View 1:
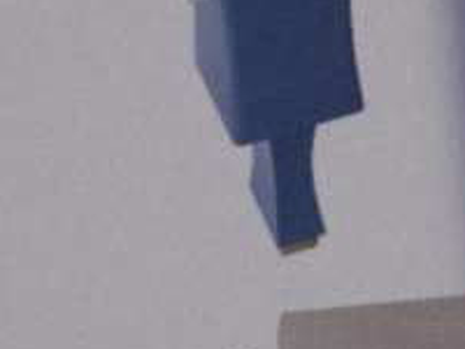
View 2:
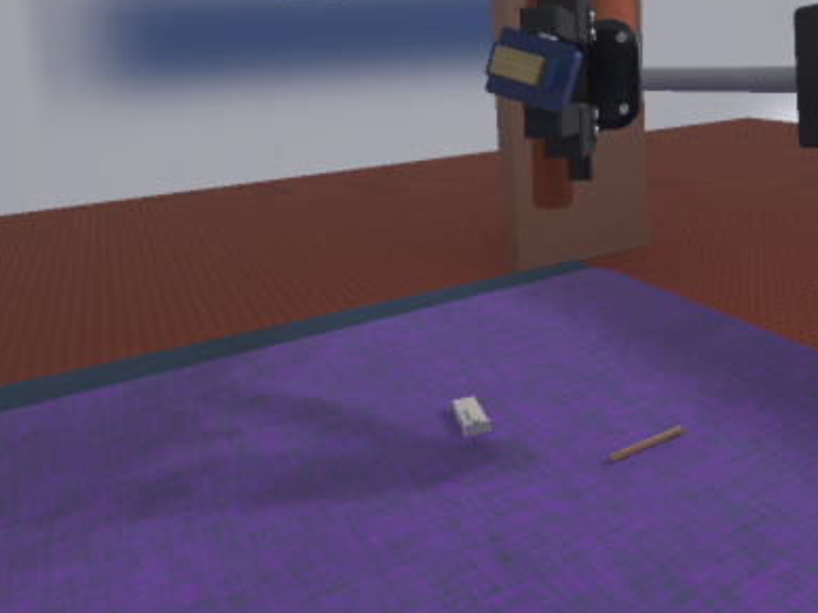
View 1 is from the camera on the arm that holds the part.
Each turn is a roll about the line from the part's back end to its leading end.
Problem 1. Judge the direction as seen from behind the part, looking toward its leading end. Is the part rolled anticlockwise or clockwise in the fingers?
anticlockwise
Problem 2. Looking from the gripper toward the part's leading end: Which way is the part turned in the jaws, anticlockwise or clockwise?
anticlockwise
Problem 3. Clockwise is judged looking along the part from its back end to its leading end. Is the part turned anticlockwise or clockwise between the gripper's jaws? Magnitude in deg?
anticlockwise, 19 degrees
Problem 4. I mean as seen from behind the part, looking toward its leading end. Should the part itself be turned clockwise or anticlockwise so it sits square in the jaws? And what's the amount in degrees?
clockwise, 19 degrees
